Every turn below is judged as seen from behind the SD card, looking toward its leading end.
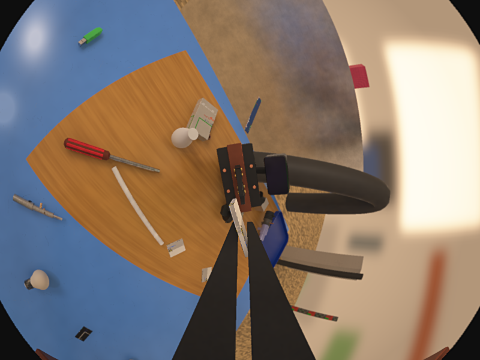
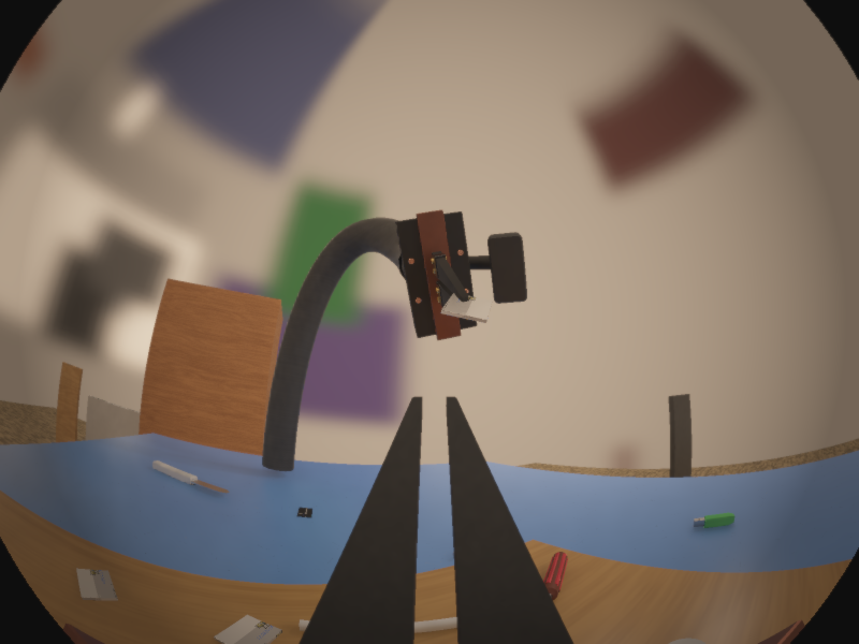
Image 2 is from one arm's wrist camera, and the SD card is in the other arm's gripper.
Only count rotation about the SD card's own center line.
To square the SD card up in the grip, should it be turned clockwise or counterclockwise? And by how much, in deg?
clockwise, 16.4°
